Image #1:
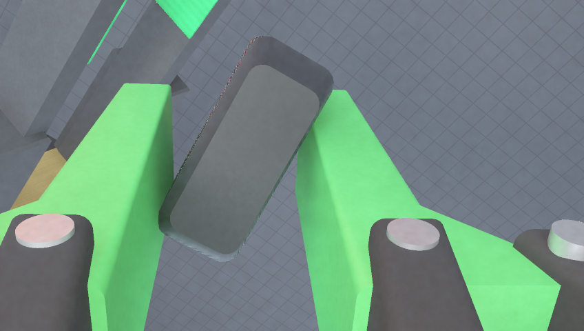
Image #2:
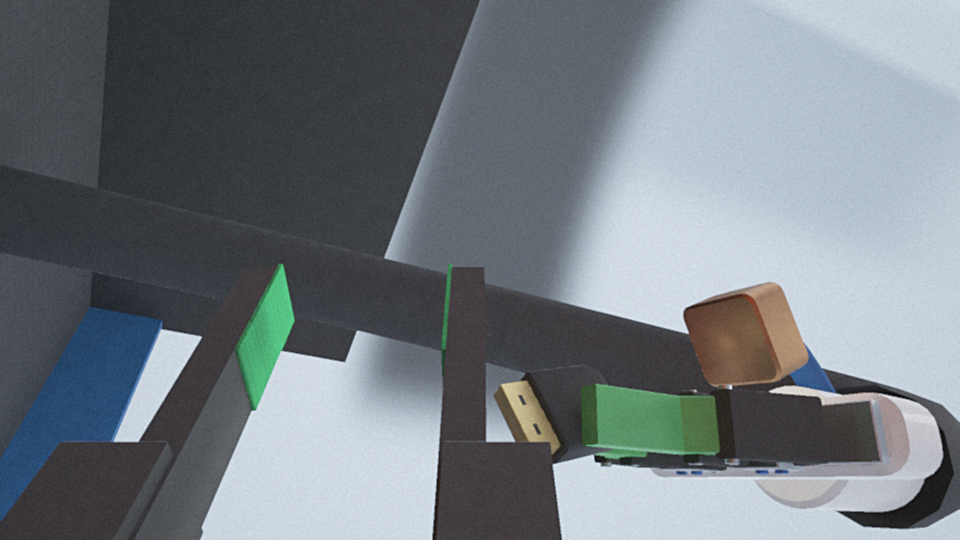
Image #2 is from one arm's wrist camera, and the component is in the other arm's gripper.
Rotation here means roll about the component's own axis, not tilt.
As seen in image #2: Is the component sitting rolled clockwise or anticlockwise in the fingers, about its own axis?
Anticlockwise
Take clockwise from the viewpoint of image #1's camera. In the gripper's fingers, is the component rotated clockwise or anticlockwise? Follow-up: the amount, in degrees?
Clockwise, 27.7°
